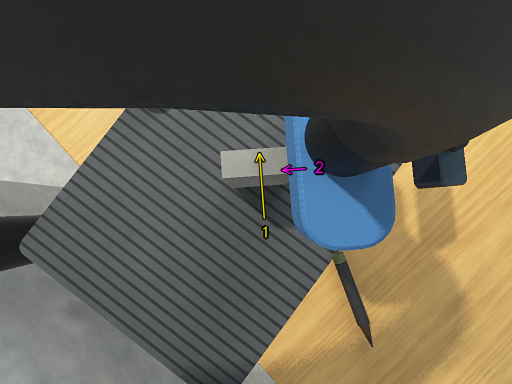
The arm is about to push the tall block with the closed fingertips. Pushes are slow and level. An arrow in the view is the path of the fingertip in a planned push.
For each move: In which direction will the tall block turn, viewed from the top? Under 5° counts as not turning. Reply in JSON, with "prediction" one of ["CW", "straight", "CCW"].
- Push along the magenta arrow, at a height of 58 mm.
{"prediction": "straight"}
